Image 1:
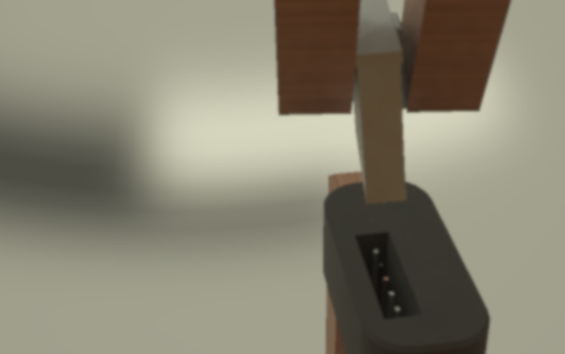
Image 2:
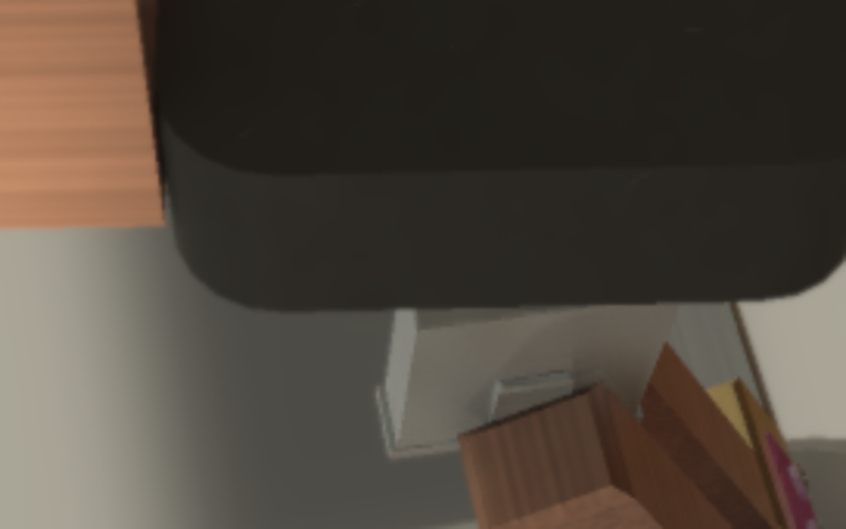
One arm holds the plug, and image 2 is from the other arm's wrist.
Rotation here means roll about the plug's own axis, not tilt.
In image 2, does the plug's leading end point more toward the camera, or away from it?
toward
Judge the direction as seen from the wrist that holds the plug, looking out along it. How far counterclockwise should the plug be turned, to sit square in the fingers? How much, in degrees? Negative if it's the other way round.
0
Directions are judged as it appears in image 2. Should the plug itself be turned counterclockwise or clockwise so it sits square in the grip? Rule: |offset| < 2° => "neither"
neither
